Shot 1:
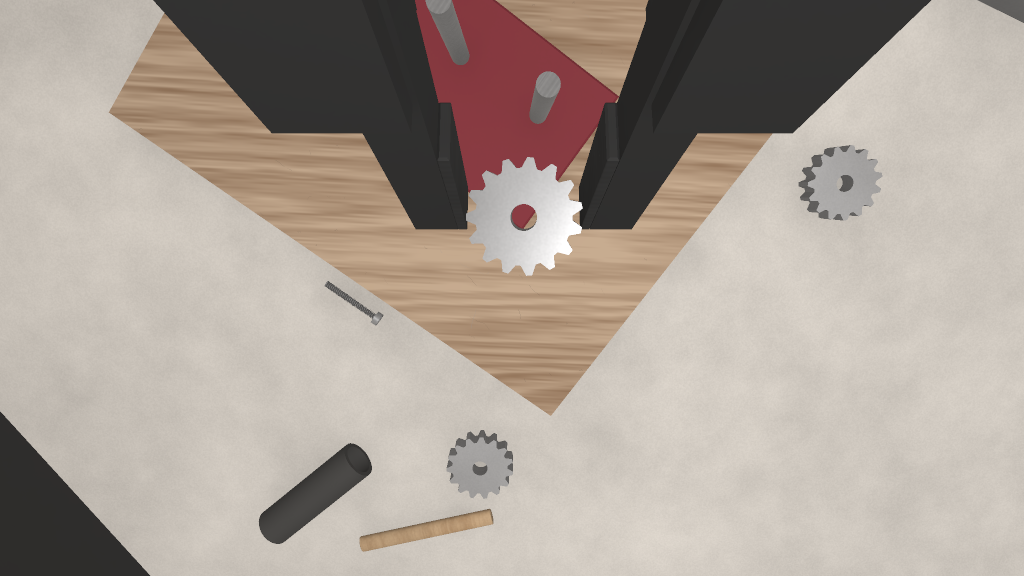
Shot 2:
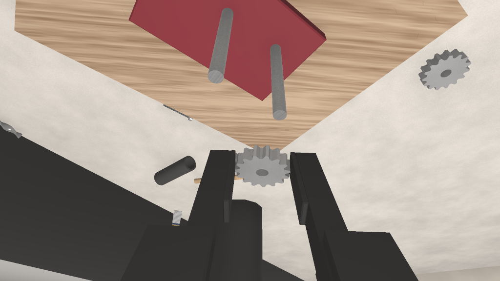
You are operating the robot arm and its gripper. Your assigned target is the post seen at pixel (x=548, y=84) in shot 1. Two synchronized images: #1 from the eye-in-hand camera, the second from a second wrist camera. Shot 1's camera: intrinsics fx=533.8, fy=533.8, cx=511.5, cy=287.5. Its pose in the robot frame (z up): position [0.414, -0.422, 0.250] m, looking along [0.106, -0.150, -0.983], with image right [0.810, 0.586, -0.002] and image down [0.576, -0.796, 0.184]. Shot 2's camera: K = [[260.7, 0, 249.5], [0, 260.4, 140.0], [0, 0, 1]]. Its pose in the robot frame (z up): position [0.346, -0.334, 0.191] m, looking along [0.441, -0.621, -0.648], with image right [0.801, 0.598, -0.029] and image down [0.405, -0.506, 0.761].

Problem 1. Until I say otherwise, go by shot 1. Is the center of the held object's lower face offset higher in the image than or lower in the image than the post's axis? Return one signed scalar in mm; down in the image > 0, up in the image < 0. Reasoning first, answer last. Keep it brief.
Leading end at (524, 216), post at (548, 84)
Gap along the axis ≈ 2.5 mm
Pushed straight on, it lands at (524, 215)
Its miss has a component of 131.0 px down in the image
Scale that way ≈ 3.86 px/mm
Offset = 131.0 / 3.86 = 33.9 mm
Final answer: 33.9
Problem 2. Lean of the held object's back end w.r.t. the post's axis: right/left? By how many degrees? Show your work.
Leading end at (524, 216)
10 mm back along its center line: (523, 218)
If it were straight, that would be at (525, 218)
The difference has a component of 2.1 px left
At about 4.01 px/mm, that's 2.1 / 4.01 = 0.5 mm
Its back end leans asin(0.5 / 10) = 3° that way, so its leading end points right
Final answer: Left, 3°
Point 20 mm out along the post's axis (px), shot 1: (554, 67)
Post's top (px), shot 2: (279, 115)
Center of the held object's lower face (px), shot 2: (262, 161)
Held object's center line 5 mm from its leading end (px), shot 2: (262, 169)
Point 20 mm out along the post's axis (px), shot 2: (281, 148)
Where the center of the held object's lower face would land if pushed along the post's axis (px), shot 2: (262, 158)
